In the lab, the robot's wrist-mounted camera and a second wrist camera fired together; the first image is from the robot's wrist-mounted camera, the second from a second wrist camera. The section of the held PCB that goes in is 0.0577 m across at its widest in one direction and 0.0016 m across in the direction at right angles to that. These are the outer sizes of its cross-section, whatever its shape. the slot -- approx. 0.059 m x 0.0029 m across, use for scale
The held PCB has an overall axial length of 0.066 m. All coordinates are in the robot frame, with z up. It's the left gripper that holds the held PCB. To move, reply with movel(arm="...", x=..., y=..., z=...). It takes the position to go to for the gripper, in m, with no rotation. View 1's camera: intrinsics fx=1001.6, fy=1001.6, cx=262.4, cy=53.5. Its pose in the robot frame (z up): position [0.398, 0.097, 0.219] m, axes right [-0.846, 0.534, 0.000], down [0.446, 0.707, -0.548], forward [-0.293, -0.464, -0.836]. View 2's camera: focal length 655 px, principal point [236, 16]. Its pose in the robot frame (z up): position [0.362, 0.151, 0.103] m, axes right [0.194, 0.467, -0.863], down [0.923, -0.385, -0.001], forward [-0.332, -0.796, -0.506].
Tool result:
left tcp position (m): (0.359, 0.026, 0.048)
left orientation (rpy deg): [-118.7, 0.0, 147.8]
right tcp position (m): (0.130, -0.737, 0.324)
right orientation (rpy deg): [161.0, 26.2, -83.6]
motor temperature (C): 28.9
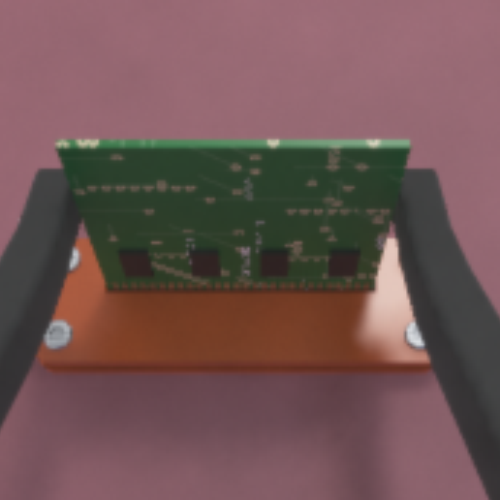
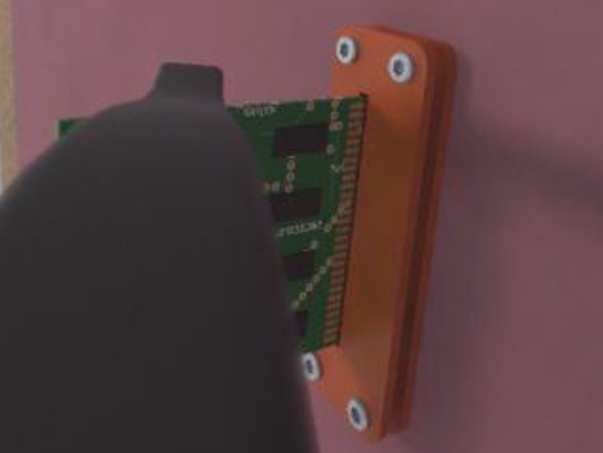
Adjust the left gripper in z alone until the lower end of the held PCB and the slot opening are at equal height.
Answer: movel(arm="left", x=0.359, y=0.026, z=0.048)

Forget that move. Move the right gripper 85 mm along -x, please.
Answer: movel(arm="right", x=0.045, y=-0.737, z=0.324)
